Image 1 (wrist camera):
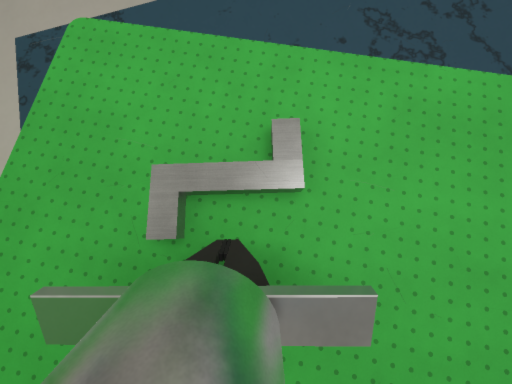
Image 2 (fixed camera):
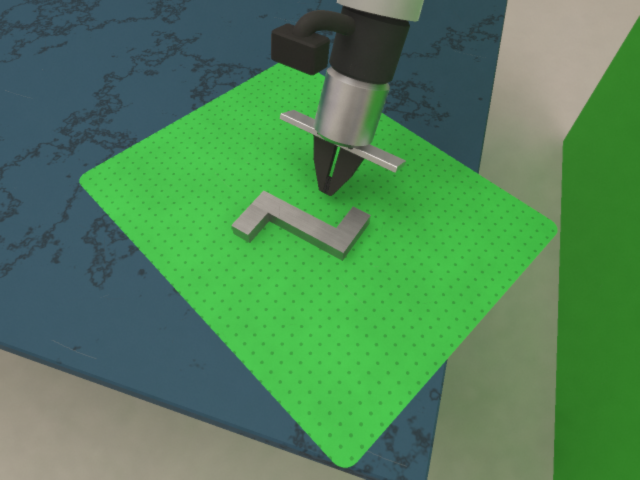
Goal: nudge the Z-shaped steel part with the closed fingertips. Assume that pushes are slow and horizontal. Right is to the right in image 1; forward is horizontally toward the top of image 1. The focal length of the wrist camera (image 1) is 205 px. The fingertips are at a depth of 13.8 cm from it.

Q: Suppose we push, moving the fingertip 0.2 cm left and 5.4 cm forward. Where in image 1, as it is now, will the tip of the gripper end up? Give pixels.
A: (226, 166)

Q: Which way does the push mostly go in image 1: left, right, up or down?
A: up

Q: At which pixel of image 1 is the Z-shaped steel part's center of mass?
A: (228, 178)

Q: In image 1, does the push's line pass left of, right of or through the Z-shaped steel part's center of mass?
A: Through it

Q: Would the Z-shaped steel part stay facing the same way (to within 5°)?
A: Yes
